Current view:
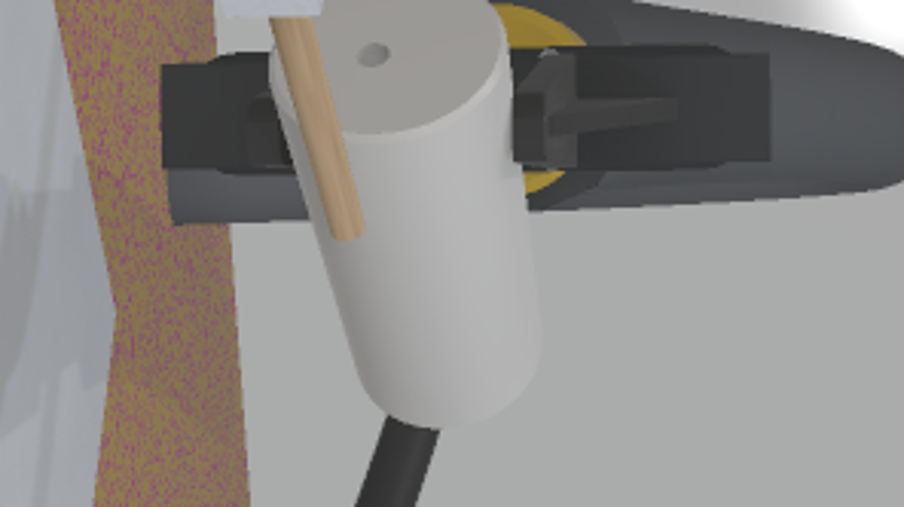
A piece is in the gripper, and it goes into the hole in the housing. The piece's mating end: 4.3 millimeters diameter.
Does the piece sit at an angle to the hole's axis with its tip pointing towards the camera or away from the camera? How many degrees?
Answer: 0°
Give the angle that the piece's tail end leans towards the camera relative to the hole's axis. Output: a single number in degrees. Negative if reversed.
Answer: 0
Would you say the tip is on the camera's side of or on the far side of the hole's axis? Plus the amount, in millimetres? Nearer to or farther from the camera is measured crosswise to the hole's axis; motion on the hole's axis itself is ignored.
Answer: camera's side, 28 mm
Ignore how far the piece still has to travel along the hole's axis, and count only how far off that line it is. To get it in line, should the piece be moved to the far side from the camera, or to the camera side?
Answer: To the far side from the camera, 28 mm.
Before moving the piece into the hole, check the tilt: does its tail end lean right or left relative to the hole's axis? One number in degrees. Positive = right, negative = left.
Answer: 0
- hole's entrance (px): x=373, y=55
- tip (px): x=347, y=227
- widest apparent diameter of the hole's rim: 33 px
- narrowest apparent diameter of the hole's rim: 23 px
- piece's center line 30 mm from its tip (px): x=301, y=58
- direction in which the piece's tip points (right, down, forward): [0.06, 0.68, 0.73]
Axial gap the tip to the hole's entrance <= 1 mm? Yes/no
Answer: yes
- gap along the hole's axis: 0 mm
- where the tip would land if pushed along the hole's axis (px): x=347, y=228
